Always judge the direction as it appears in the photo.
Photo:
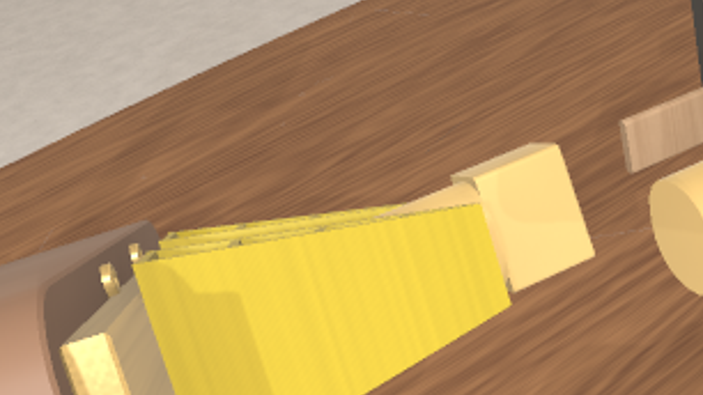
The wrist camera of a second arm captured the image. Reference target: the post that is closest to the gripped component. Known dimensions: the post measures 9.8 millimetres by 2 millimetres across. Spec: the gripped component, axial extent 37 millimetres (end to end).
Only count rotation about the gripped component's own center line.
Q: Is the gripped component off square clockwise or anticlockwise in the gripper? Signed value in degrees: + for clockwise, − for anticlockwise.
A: 4.1
